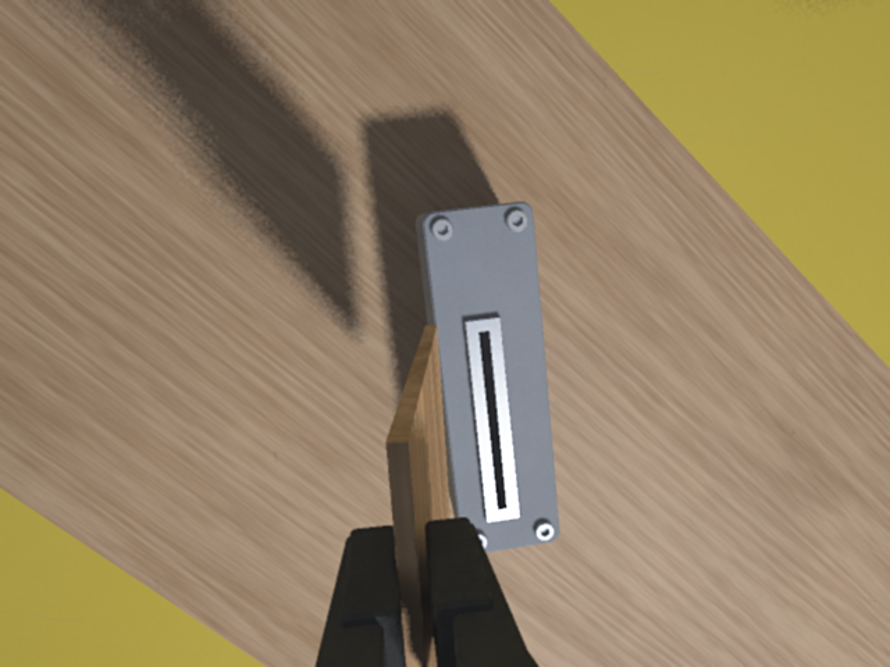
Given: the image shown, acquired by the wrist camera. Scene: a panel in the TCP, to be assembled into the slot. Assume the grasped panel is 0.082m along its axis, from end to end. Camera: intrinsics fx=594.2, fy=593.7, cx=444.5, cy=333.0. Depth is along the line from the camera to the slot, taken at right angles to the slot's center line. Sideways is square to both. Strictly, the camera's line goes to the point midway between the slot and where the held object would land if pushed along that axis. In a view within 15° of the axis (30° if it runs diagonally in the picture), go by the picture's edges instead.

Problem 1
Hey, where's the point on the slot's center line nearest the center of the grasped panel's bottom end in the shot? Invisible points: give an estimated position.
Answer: (503, 441)
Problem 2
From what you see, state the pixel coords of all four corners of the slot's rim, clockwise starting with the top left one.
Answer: (478, 331), (489, 330), (507, 508), (497, 510)
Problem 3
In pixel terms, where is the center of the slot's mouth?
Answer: (493, 423)
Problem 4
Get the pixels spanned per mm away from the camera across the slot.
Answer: 3.0
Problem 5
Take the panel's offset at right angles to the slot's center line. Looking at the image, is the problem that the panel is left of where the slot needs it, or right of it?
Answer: It's left of it.
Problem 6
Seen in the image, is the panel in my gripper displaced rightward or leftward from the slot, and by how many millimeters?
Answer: Leftward, 15.5 mm
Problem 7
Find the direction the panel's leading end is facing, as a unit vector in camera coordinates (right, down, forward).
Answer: [0.04, -0.21, 0.98]
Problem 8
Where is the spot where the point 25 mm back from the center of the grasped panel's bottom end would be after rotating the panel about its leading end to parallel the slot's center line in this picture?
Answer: (447, 462)
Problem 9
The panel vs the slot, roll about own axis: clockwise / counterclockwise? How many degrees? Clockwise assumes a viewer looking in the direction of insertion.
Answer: 2.9° clockwise
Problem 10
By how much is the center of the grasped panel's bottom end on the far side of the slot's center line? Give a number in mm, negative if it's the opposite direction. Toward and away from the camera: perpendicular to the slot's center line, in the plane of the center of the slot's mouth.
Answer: -11.4
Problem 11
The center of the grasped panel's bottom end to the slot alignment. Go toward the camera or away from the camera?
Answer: Away
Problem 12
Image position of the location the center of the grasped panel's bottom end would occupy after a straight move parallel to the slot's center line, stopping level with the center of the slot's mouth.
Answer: (434, 409)
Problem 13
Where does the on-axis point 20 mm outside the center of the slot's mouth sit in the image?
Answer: (506, 447)
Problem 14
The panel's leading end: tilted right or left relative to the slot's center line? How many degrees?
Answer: 7.6° right
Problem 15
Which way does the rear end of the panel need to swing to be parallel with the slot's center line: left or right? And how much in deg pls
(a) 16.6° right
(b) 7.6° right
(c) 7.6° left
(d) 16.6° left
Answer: b
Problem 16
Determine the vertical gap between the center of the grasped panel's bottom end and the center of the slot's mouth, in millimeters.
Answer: 15.3
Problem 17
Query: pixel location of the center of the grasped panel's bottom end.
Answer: (438, 426)
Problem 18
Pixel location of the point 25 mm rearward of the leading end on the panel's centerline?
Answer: (433, 464)
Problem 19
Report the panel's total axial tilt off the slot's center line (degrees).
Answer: 7.8
